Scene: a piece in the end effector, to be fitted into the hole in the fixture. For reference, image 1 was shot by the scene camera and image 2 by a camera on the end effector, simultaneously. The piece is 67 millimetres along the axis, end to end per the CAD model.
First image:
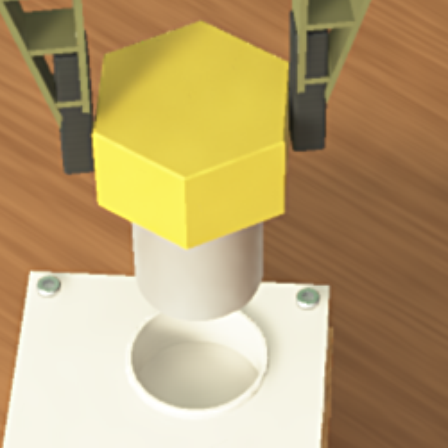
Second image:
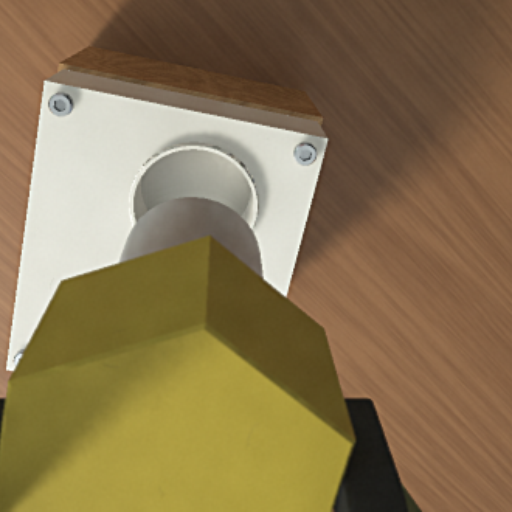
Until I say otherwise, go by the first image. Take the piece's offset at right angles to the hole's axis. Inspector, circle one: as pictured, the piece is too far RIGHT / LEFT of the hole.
Right

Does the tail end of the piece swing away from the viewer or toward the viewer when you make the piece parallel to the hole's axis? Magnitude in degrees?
0°

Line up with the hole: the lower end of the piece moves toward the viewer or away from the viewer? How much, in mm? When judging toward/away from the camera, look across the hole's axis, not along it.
0.6 mm toward

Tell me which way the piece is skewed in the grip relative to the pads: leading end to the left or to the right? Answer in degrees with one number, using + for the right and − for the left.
0
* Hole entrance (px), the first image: (197, 355)
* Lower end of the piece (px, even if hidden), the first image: (199, 276)
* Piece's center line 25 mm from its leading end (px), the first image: (197, 212)
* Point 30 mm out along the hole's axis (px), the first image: (194, 284)
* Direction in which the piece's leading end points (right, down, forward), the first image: [-0.03, 0.64, 0.77]
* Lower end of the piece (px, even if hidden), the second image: (192, 257)
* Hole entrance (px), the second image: (193, 207)
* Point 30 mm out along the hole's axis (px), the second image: (188, 254)
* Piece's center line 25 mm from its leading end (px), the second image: (186, 316)
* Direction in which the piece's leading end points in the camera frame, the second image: [-0.01, -0.27, 0.96]
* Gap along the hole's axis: 32.5 mm
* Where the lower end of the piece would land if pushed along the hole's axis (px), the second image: (198, 205)
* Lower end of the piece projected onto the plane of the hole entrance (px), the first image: (201, 353)
